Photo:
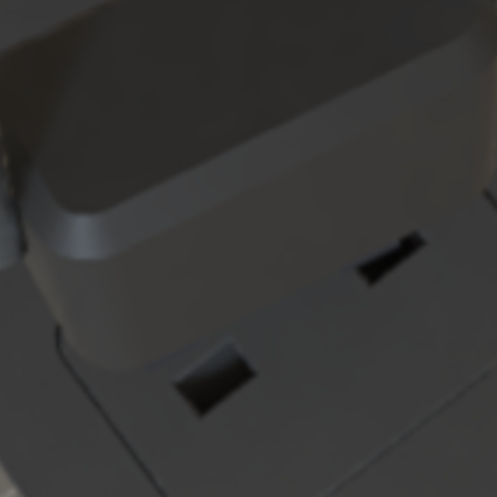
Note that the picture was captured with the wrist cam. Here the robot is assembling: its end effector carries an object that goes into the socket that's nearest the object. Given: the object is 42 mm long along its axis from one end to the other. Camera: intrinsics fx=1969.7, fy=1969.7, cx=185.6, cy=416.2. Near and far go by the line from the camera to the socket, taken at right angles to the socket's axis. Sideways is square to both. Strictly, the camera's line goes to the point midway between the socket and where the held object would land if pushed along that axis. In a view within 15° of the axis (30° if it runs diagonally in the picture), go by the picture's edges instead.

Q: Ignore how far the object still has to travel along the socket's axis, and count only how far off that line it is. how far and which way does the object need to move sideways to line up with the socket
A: 2.2 mm right
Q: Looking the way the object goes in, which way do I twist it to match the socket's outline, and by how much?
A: Counterclockwise, 6.8°
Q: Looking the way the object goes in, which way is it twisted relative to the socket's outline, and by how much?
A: Clockwise, 6.8°
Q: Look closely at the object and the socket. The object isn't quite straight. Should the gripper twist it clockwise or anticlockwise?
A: anticlockwise
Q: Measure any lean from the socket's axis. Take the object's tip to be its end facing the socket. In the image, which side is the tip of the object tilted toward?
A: Left
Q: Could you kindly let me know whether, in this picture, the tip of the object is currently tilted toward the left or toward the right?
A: The tip is tilted toward the left.
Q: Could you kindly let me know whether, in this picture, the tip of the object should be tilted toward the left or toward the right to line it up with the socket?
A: The tip should be tilted toward the right.
